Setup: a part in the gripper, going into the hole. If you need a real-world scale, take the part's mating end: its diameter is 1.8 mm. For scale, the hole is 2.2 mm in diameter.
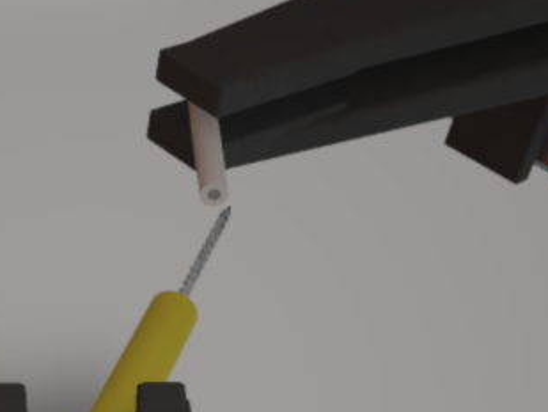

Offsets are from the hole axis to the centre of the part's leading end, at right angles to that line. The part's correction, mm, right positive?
-2.2 mm
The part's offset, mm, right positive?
2.2 mm
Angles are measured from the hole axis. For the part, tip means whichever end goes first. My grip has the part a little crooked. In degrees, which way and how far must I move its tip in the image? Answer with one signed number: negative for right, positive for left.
19.7°
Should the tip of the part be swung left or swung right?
It should be swung left.
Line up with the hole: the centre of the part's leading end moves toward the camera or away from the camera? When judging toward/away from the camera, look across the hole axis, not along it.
toward
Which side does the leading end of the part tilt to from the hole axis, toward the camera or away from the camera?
away
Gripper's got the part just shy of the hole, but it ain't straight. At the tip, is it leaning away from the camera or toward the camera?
Away
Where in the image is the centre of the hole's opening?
(214, 194)
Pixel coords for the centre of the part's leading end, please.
(229, 206)
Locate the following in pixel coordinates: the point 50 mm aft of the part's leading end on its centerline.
(130, 393)
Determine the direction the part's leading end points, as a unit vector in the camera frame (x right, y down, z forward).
[0.35, -0.65, 0.68]
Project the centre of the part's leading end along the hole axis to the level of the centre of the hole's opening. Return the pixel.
(228, 200)
